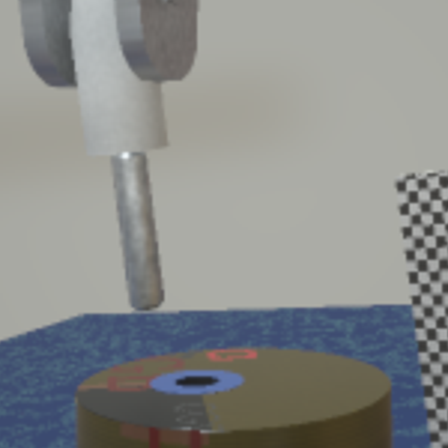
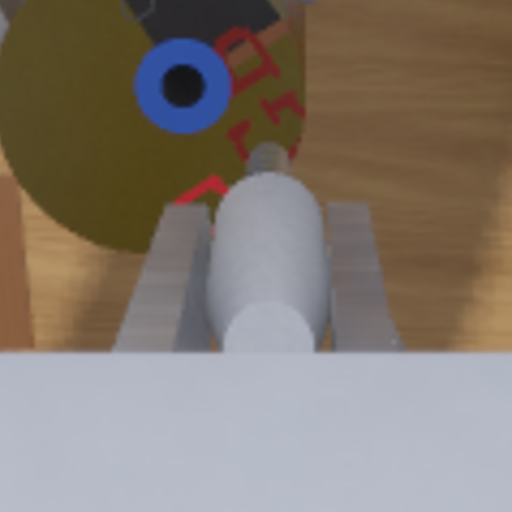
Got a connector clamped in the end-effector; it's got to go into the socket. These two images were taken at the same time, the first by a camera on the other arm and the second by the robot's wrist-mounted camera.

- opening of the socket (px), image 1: (197, 381)
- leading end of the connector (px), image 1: (147, 307)
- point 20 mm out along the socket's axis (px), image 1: (192, 189)
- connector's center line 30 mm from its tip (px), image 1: (113, 41)
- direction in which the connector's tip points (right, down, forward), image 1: [0.10, 0.99, 0.13]
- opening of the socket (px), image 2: (183, 85)
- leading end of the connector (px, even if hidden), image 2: (268, 161)
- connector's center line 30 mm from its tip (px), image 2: (268, 291)
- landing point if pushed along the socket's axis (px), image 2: (270, 132)
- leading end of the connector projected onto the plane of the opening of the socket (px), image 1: (149, 364)
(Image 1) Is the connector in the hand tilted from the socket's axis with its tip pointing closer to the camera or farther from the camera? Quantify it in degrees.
farther, 6 degrees
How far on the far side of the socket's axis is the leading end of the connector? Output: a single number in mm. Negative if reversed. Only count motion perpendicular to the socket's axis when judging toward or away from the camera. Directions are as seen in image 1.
9
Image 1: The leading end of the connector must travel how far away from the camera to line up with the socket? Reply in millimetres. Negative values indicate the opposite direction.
-9
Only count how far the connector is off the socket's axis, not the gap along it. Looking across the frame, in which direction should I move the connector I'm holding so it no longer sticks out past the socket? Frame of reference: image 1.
To the right.
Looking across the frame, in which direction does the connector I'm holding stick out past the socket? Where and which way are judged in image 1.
To the left.
